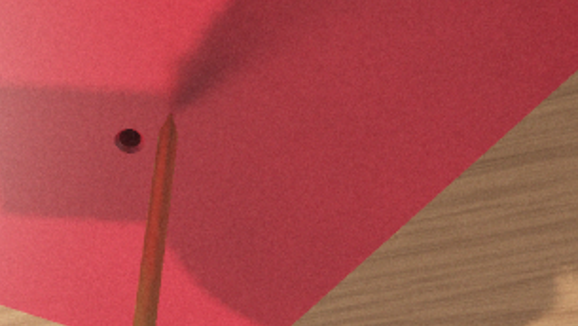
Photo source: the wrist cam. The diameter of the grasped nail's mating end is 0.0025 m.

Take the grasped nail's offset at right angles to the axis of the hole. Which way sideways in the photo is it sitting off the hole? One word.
right

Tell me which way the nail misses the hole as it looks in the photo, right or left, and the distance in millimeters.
Right, 5 millimeters

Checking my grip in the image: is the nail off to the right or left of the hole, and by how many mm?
Right, 5 mm

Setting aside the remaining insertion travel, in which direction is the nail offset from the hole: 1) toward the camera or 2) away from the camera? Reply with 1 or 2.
1

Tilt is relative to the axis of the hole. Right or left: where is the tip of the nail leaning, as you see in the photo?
right

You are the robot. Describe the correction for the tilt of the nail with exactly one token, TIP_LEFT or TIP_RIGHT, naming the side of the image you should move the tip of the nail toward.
TIP_LEFT
